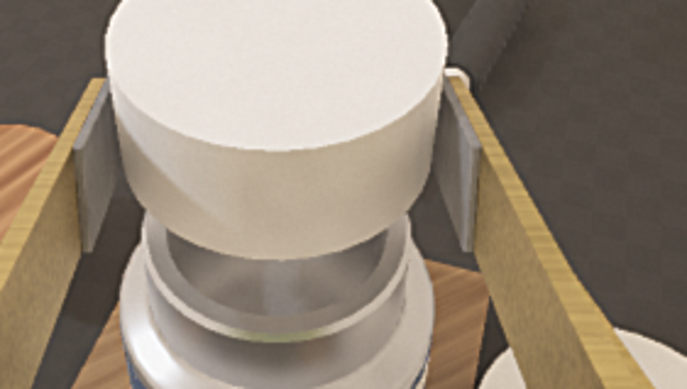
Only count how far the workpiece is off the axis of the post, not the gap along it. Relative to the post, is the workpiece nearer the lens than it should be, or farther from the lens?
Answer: Farther

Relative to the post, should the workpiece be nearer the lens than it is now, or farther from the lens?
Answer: Nearer
